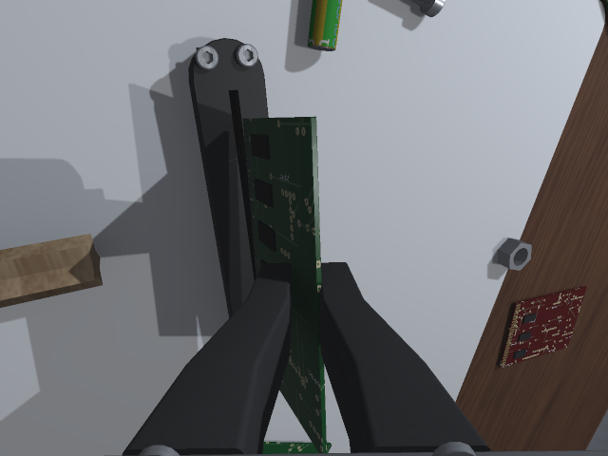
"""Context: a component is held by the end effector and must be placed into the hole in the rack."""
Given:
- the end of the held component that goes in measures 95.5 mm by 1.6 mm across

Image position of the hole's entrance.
[250, 225]

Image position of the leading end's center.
[256, 253]

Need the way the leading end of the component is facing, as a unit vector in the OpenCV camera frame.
[-0.44, -0.25, 0.86]

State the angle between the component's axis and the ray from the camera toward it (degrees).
26

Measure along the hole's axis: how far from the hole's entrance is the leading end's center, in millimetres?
8.6 mm

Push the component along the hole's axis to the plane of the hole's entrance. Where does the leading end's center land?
[250, 245]

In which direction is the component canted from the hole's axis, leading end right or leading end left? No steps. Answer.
left

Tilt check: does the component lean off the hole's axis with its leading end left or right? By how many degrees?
4° left

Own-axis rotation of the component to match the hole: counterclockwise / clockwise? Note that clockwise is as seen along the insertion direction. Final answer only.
counterclockwise

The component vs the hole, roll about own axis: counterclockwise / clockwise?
clockwise

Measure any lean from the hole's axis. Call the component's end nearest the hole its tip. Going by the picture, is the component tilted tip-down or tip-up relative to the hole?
tip-down

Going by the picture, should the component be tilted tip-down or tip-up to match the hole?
tip-up

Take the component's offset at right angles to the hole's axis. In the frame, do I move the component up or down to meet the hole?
up

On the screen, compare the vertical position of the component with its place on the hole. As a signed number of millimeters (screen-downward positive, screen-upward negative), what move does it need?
-7.9 mm

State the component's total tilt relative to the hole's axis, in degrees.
6
